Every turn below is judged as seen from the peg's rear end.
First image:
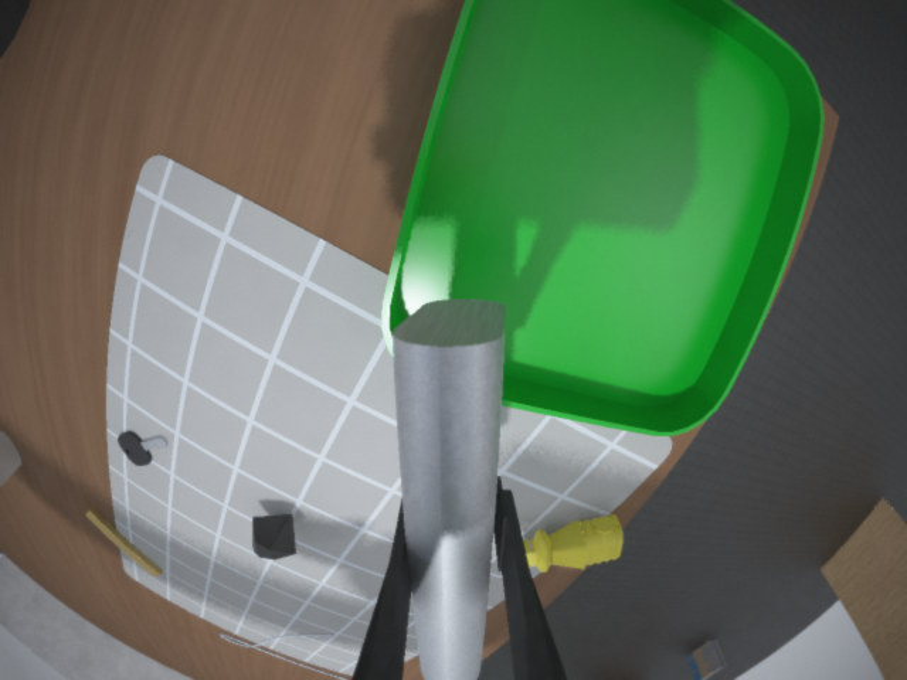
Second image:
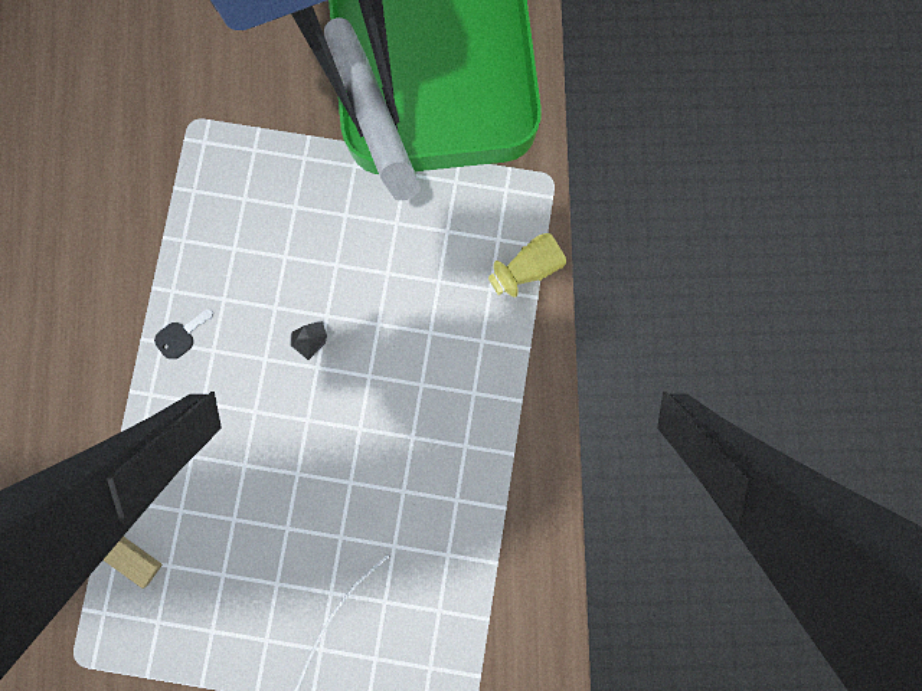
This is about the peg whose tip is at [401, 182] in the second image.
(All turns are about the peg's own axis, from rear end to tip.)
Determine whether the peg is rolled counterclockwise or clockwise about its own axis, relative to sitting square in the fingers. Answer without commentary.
clockwise
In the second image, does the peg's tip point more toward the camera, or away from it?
toward
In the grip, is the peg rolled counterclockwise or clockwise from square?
clockwise
